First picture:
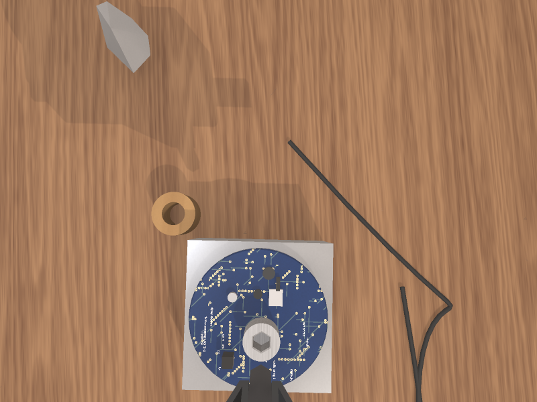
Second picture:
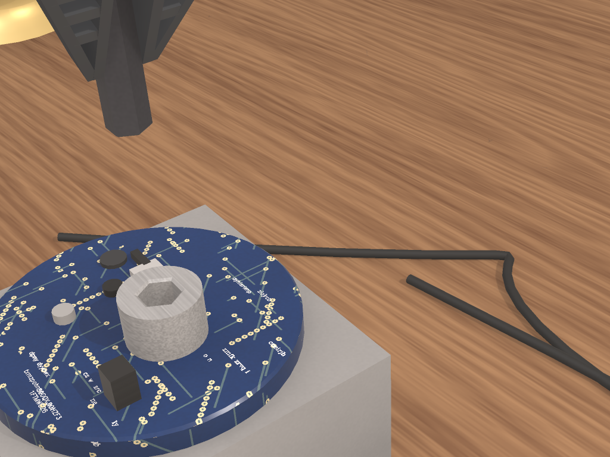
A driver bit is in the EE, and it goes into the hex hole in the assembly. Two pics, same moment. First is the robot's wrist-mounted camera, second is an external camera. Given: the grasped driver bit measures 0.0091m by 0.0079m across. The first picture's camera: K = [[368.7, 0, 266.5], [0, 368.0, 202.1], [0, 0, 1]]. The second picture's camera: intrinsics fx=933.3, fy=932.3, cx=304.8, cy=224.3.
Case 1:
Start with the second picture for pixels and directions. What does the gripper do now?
It's lined up and straight, so guide it straight in.
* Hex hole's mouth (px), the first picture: (261, 342)
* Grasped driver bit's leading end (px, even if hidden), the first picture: (260, 375)
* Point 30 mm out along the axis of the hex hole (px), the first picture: (260, 364)
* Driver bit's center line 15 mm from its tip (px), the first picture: (260, 393)
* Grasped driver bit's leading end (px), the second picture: (129, 127)
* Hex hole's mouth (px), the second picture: (159, 291)
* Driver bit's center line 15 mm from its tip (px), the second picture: (116, 56)
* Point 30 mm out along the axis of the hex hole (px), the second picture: (137, 175)
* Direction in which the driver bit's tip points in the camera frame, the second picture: [0.06, 0.82, 0.56]
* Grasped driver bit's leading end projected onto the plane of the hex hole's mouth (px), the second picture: (159, 292)
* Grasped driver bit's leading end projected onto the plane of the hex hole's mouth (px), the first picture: (261, 342)
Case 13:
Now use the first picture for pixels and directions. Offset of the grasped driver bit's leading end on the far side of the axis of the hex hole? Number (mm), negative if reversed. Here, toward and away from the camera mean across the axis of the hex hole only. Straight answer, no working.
0
